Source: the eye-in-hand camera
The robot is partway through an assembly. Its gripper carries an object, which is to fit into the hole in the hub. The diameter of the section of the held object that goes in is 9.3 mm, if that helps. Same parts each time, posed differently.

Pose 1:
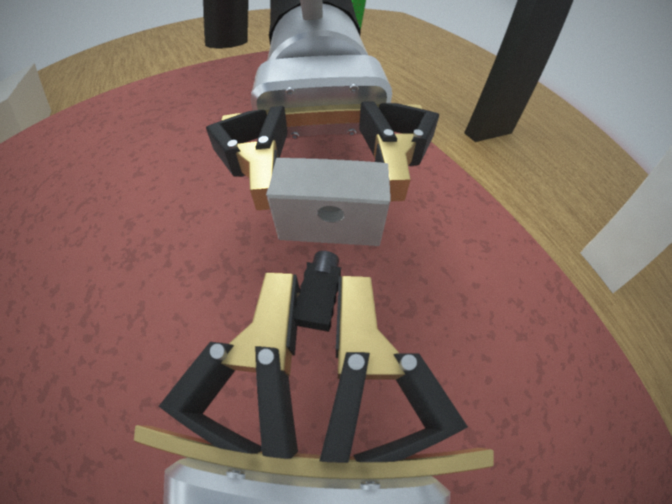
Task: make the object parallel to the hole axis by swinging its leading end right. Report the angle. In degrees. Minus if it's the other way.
-6
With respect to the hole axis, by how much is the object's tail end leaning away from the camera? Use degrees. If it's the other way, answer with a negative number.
-2
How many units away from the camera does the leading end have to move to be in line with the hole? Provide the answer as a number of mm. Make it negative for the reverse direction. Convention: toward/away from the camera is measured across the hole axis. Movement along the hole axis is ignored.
-1.6
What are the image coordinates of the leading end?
[326, 257]
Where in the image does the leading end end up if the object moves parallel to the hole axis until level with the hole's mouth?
[330, 216]
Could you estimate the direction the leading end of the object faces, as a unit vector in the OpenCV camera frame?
[0.17, -0.83, 0.53]

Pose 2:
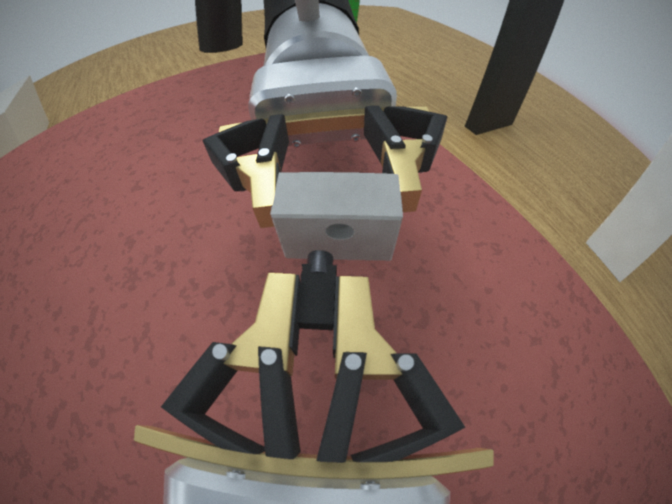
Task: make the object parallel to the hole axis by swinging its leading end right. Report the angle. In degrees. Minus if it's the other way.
0
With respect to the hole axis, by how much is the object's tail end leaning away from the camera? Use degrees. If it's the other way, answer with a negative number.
0
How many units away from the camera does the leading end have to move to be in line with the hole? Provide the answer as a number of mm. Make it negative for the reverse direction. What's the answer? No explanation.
-3.4
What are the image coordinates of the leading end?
[320, 256]
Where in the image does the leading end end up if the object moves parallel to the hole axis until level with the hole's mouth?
[322, 236]
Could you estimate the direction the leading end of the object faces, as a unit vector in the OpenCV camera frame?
[0.04, -0.87, 0.49]

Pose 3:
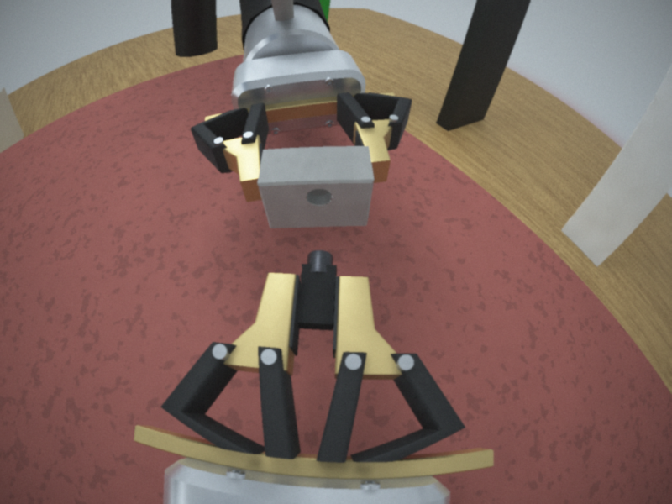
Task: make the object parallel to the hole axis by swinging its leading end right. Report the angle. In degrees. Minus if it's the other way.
-5
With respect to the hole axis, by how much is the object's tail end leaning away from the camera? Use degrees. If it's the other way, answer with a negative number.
+1
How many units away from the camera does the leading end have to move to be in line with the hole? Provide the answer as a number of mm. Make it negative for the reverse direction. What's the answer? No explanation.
+0.4
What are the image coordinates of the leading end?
[320, 256]
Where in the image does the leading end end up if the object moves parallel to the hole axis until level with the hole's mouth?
[319, 196]
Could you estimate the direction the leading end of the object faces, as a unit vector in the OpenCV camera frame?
[0.04, -0.87, 0.49]

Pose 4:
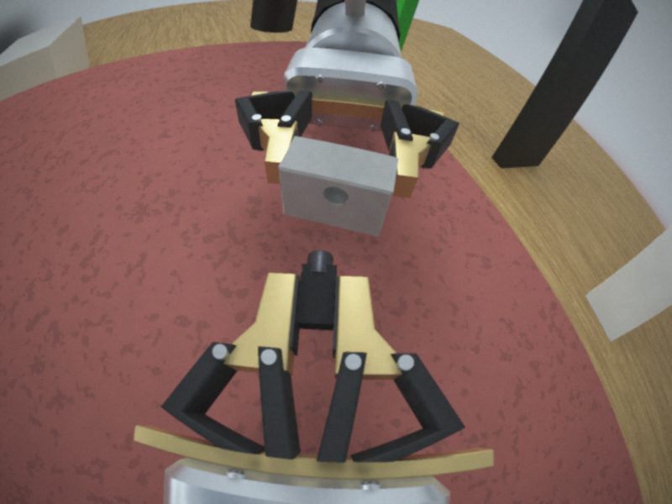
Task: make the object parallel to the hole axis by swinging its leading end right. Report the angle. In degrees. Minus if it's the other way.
+11
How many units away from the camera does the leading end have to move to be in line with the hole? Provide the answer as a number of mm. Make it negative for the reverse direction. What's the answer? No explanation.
-1.3
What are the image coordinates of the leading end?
[320, 256]
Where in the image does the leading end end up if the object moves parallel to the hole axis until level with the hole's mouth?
[338, 199]
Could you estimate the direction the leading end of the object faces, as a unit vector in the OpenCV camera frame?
[0.04, -0.87, 0.49]

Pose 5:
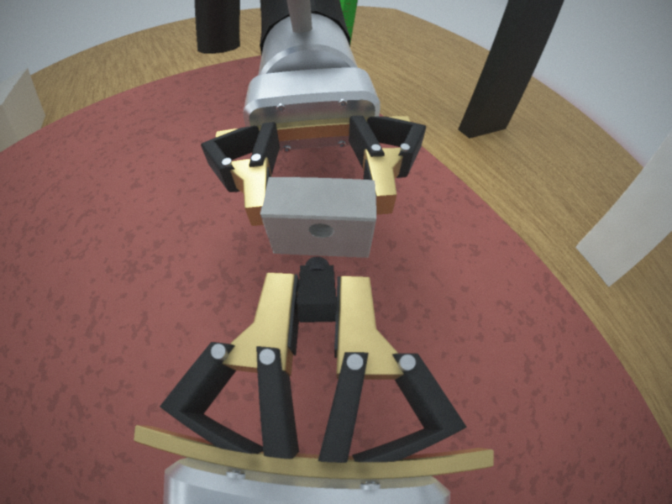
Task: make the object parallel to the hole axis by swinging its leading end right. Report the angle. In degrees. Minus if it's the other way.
+2
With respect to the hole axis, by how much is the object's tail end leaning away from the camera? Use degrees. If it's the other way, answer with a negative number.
-30
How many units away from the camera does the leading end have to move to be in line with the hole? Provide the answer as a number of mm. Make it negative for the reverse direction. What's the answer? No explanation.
+3.6
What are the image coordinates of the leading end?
[317, 266]
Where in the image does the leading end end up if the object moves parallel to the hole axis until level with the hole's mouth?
[320, 226]
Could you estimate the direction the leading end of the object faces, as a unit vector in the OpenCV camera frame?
[-0.05, -0.51, 0.86]

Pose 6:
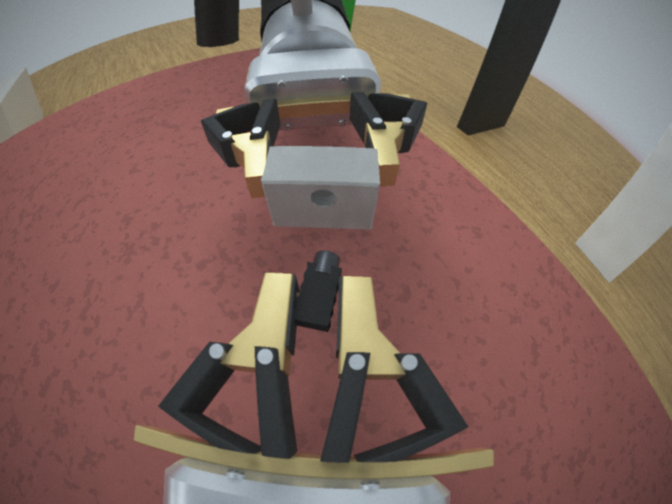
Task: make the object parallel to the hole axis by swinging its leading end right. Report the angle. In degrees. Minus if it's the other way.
-9
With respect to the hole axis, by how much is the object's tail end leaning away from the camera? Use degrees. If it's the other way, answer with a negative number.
+1
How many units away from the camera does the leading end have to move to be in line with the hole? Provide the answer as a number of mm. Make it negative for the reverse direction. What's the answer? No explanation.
-0.7
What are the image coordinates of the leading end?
[327, 256]
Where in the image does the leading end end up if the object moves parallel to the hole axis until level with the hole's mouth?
[331, 200]
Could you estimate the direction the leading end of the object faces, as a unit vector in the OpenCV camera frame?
[0.20, -0.85, 0.48]

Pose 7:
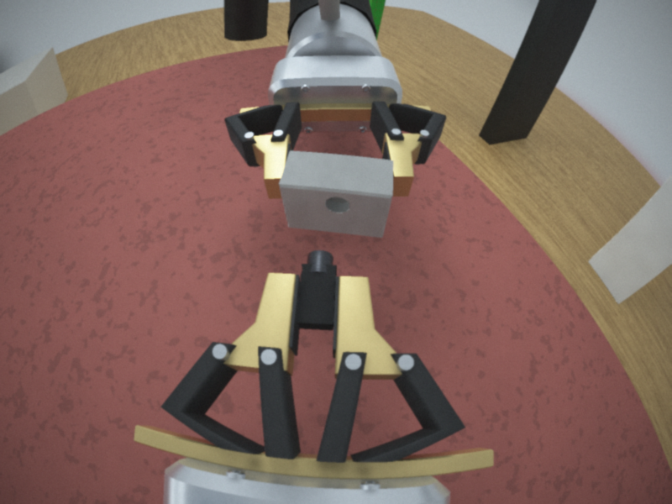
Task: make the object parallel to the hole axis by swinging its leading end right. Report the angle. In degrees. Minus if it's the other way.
+5
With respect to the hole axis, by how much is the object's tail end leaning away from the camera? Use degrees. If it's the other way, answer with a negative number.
-1
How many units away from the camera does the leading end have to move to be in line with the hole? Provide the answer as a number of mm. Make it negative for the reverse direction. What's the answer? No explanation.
+4.4
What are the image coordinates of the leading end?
[320, 256]
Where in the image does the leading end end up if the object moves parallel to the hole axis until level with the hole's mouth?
[331, 197]
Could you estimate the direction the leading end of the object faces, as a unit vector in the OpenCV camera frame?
[0.04, -0.87, 0.49]

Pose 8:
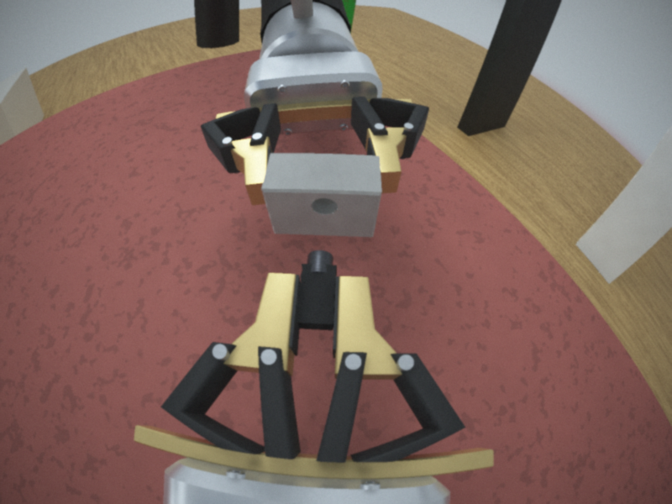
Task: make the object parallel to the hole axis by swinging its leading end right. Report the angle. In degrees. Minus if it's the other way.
0
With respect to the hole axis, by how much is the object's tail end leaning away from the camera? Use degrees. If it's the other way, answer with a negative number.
0
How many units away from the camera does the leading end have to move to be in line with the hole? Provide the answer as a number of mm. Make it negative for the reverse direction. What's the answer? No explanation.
0.0
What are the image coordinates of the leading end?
[320, 256]
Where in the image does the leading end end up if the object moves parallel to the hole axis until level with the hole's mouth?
[324, 206]
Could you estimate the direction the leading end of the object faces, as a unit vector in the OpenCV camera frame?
[0.04, -0.87, 0.49]
